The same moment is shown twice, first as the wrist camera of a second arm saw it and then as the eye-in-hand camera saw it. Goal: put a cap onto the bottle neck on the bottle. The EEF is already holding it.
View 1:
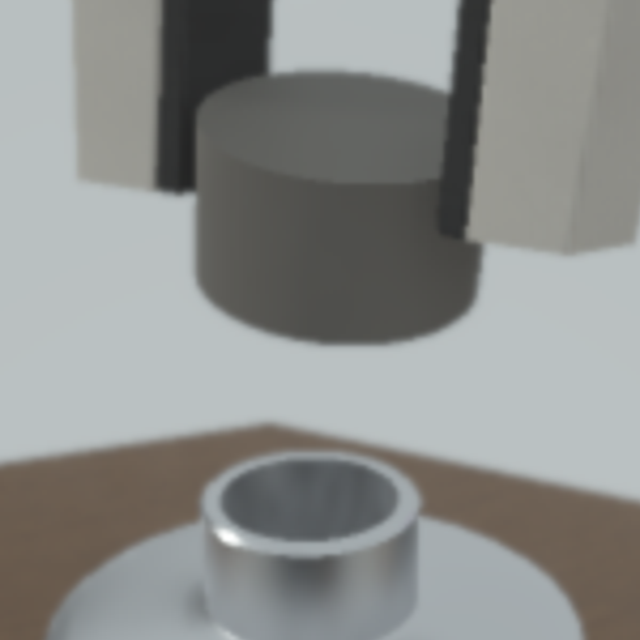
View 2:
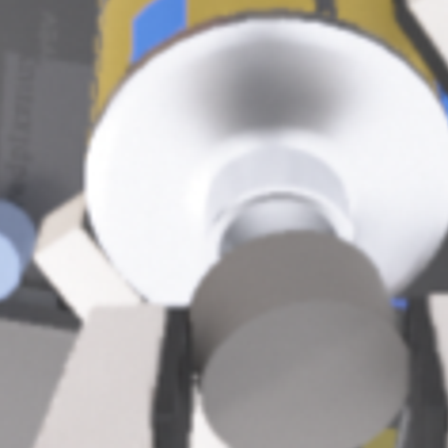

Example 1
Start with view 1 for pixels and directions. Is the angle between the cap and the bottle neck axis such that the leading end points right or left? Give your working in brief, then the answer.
Leading end at (336, 281)
10 mm back along its center line: (345, 155)
If it were straight, that would be at (334, 151)
The difference has a component of 10.7 px right
At about 13.33 px/mm, that's 10.7 / 13.33 = 0.8 mm
Its tail end leans asin(0.8 / 10) = 5° that way, so its leading end points left
So: Left
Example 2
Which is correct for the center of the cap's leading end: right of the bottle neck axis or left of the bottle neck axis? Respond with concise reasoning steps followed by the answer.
Leading end at (336, 281), bottle neck at (309, 498)
Gap along the axis ≈ 17.1 mm
Pushed straight on, it lands at (339, 478)
Its miss has a component of 29.9 px right
Scale that way ≈ 11.93 px/mm
Offset = 29.9 / 11.93 = 2.5 mm
So: Right
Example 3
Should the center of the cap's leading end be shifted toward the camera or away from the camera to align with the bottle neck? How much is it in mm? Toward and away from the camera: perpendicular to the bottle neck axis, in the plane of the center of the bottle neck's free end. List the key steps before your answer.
View 1: leading end at (336, 281), bottle neck at (309, 498)
View 2: leading end at (287, 312), bottle neck at (279, 253)
Let g be the gap along the axis, d the offset away from view 1's camera, and s the offset to the right in view 1
s ≈ 2.5 mm
In view 1 it looks 16.8 mm out along the axis: 0.89 g + 0.46 d = 16.8
In view 2 it looks 6.4 mm out along the axis: 0.58 g - 0.69 d - 0.43 s = 6.4
Solving: g = 17.1 mm, d = 3.5 mm
So: Toward, 3.5 mm
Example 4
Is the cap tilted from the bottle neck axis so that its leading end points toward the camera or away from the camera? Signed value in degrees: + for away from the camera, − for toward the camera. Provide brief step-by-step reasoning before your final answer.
Leading end at (336, 281)
10 mm back along its center line: (345, 155)
If it were straight, that would be at (334, 151)
The difference has a component of 3.2 px toward the camera
At about 4.08 px/mm, that's 3.2 / 4.08 = 0.8 mm
Its tail end leans asin(0.8 / 10) = 5° that way, so its leading end points away from the camera
So: 5
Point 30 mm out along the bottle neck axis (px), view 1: (300, 126)
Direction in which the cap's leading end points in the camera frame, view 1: [-0.06, 0.75, 0.66]
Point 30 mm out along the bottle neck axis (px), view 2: (293, 421)
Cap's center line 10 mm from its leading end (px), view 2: (302, 371)
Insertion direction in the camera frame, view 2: [-0.08, -0.65, 0.75]
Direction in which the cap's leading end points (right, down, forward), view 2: [-0.18, -0.66, 0.73]
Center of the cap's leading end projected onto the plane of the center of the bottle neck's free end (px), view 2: (279, 223)
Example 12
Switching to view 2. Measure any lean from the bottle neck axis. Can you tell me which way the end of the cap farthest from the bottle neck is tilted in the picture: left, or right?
Right
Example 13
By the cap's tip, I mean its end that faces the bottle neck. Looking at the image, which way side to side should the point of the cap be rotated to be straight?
Right
